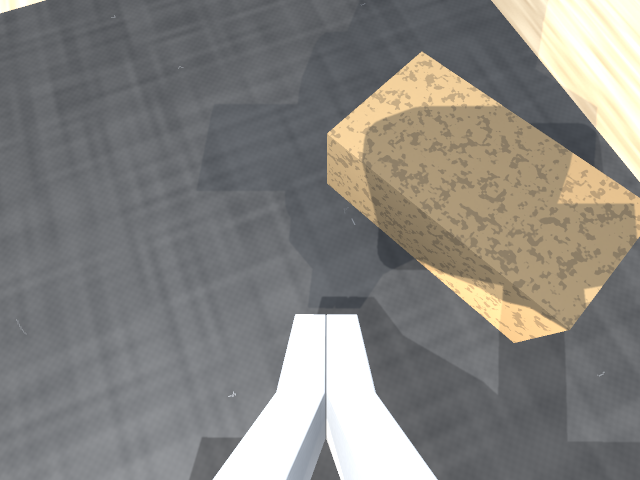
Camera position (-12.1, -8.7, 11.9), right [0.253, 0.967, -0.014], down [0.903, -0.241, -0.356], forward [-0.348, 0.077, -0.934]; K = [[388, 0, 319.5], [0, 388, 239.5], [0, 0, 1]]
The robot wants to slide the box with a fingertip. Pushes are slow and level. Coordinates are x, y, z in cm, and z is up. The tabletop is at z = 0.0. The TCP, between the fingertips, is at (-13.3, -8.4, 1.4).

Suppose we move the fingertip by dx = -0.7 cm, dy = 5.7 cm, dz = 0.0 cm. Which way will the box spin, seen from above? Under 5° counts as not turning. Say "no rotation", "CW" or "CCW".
CCW
